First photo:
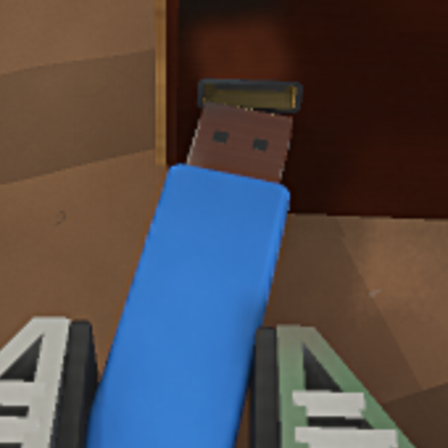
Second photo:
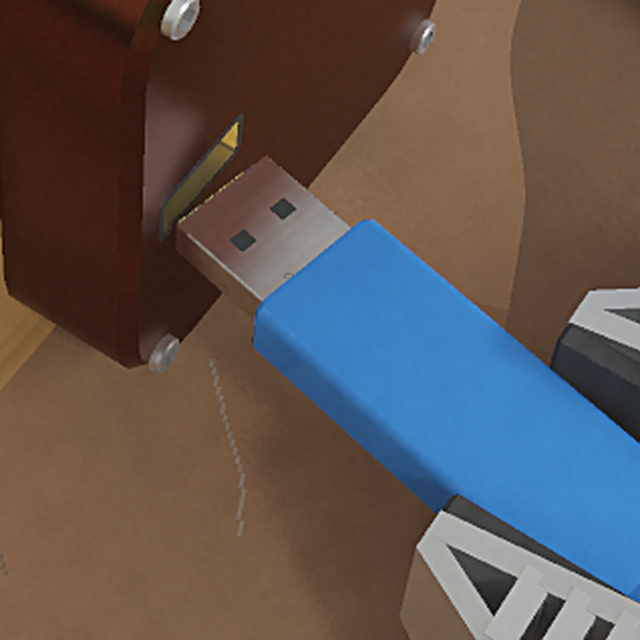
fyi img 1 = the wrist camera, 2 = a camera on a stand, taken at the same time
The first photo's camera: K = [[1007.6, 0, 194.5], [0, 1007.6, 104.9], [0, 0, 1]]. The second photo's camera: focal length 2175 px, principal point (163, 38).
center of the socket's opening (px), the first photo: (249, 96)
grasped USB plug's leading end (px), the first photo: (248, 118)
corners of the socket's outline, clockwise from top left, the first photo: (204, 82), (297, 86), (293, 109), (203, 105)
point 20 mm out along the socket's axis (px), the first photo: (249, 220)
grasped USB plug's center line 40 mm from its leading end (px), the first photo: (173, 391)
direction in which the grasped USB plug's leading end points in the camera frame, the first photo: [0.24, -0.74, 0.62]
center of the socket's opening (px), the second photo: (200, 177)
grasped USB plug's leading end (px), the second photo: (219, 201)
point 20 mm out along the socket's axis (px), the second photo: (381, 280)
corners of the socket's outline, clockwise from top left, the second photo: (238, 119), (235, 150), (163, 235), (164, 205)
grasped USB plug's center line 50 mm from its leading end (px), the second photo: (628, 558)
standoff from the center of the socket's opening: 2.3 mm
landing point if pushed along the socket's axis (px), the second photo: (200, 189)
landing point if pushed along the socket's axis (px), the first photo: (248, 105)
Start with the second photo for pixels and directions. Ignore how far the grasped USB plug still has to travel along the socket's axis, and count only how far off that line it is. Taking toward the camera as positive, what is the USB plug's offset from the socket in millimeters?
-1.8 mm
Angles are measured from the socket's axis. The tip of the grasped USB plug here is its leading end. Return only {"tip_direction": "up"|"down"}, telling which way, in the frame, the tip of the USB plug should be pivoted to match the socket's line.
{"tip_direction": "down"}
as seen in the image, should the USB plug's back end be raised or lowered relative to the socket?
it should be raised.
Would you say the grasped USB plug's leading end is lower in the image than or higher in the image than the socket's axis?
lower
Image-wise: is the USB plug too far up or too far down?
Too far down
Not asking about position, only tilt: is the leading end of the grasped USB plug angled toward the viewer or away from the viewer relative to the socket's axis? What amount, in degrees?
away, 6 degrees
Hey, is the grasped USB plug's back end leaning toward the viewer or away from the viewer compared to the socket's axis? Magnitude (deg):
toward, 6 degrees
